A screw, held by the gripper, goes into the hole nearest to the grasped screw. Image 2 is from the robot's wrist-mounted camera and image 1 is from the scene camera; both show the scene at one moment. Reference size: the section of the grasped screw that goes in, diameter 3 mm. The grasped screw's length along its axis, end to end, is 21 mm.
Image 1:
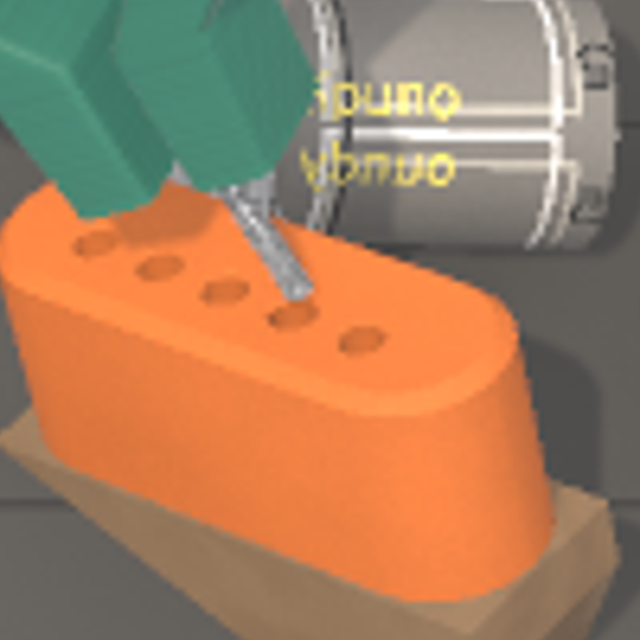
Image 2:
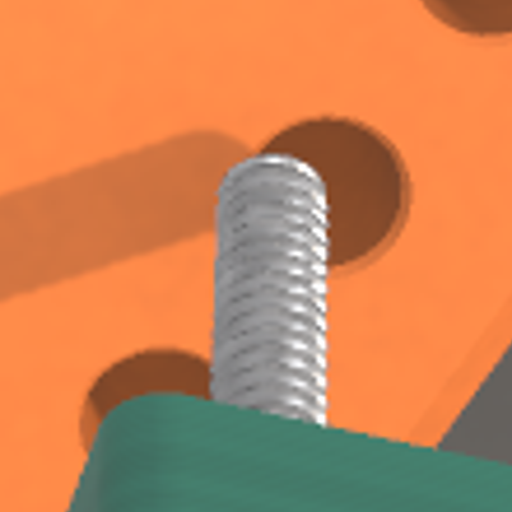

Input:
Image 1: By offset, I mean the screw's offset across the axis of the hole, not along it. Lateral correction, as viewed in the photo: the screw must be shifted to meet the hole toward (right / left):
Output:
Left
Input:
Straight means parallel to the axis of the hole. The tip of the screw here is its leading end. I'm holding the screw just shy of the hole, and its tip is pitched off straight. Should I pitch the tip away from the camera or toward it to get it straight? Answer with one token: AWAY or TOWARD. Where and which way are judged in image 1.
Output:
AWAY
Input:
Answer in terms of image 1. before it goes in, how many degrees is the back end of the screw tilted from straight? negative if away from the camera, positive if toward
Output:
-10°
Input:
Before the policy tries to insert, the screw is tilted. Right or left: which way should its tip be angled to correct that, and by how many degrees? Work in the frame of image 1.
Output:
Left, 17 degrees
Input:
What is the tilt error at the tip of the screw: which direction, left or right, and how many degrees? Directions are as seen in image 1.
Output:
Right, 17°
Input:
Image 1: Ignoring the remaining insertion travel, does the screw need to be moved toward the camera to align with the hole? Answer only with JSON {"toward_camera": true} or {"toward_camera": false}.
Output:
{"toward_camera": true}
